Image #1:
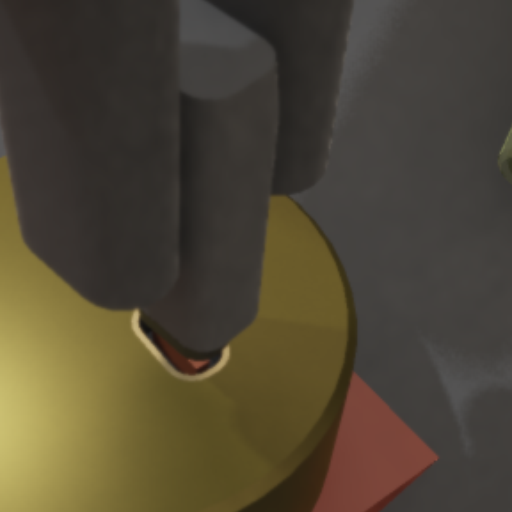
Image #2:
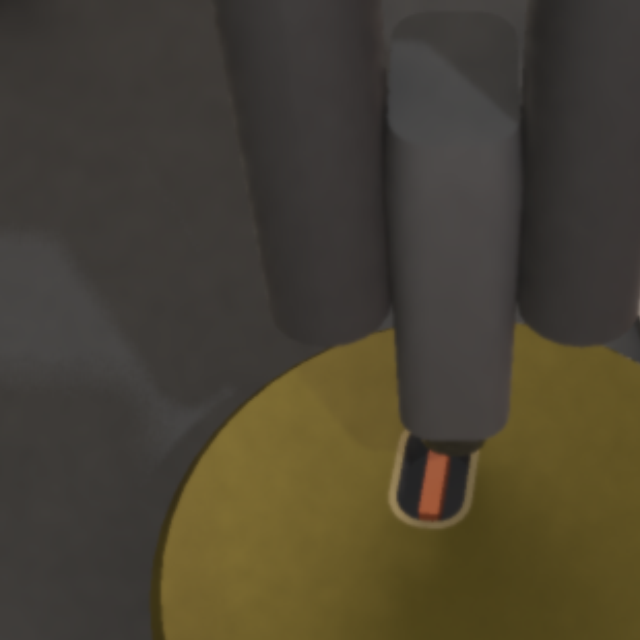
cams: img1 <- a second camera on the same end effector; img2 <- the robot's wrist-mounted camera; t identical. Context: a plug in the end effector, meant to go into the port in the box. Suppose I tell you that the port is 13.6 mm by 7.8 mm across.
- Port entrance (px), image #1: [180, 336]
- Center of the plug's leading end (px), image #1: [183, 323]
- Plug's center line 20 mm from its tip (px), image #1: [184, 221]
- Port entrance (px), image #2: [434, 471]
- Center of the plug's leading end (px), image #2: [454, 408]
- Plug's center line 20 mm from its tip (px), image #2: [454, 288]
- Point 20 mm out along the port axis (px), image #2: [432, 363]
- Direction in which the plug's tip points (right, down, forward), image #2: [0.00, 0.59, 0.81]
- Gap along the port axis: 8 mm
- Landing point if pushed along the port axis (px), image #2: [454, 449]
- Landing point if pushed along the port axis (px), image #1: [183, 358]
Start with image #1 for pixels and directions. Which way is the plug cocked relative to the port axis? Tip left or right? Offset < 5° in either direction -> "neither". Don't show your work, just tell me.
neither
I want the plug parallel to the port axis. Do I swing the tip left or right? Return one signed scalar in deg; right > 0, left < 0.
0
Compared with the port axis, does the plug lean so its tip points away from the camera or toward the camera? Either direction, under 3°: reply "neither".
neither
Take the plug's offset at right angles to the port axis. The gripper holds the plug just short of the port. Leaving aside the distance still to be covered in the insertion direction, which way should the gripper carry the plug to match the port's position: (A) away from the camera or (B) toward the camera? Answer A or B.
A
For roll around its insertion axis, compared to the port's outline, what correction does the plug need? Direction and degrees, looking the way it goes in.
Clockwise 7°
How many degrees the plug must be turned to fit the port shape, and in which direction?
7° clockwise
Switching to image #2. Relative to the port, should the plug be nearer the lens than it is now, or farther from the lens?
Nearer
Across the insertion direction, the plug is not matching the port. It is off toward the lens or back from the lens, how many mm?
Back from the lens, 3 mm.
